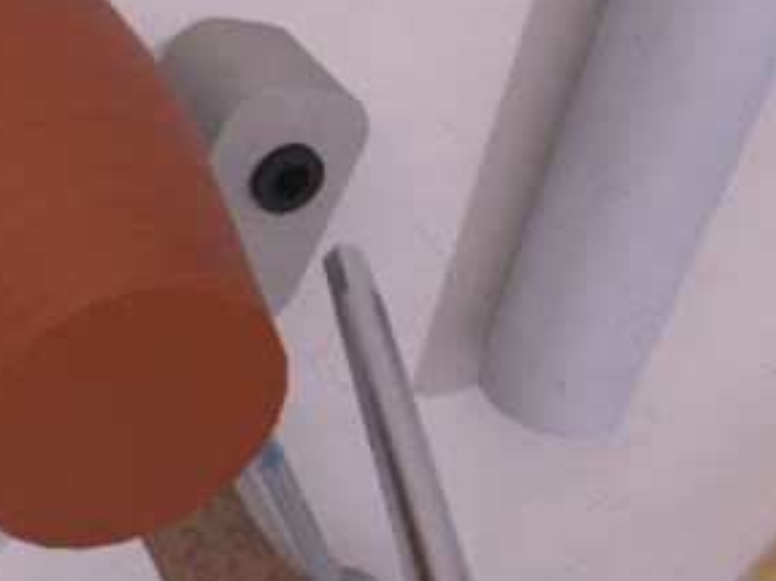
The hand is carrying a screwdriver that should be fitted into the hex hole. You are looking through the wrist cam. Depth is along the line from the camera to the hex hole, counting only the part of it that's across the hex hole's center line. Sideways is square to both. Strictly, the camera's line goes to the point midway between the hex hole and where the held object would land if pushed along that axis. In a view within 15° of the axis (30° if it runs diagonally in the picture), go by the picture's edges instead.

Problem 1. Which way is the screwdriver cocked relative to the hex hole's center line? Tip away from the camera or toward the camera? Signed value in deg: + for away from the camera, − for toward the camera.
15
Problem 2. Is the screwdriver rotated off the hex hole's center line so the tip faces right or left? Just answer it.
Right
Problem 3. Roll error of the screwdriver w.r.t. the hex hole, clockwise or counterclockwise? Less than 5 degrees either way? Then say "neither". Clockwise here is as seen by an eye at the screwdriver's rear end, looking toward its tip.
Counterclockwise
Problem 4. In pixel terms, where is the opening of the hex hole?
(290, 182)
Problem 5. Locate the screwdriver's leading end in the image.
(344, 259)
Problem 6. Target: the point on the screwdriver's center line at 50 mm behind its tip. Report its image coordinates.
(431, 555)
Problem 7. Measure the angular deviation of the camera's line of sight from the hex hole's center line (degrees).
44 degrees
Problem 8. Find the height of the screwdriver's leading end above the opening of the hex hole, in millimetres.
17.5 mm
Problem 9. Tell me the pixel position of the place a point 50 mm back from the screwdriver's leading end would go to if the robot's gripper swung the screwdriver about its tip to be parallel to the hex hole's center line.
(595, 558)
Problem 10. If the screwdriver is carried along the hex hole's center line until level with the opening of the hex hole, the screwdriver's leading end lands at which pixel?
(281, 184)
